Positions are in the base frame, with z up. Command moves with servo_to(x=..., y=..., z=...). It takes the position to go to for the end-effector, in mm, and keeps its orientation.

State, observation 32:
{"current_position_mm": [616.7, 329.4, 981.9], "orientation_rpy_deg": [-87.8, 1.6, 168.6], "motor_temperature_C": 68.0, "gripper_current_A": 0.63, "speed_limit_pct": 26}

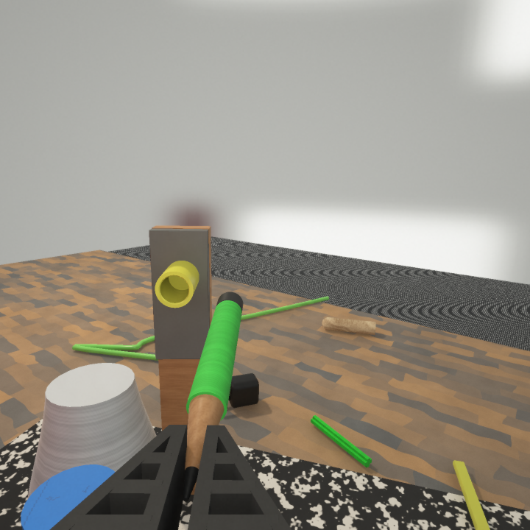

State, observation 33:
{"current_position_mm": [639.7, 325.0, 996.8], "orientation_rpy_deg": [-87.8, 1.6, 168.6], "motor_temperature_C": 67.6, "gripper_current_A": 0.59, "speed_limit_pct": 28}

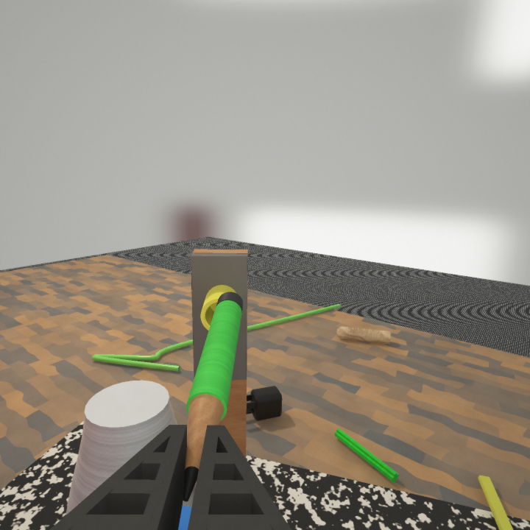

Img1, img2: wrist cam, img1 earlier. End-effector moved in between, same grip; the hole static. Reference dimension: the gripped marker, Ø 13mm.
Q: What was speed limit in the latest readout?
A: 28%
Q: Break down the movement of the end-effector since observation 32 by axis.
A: [23.0, -4.4, 14.9]
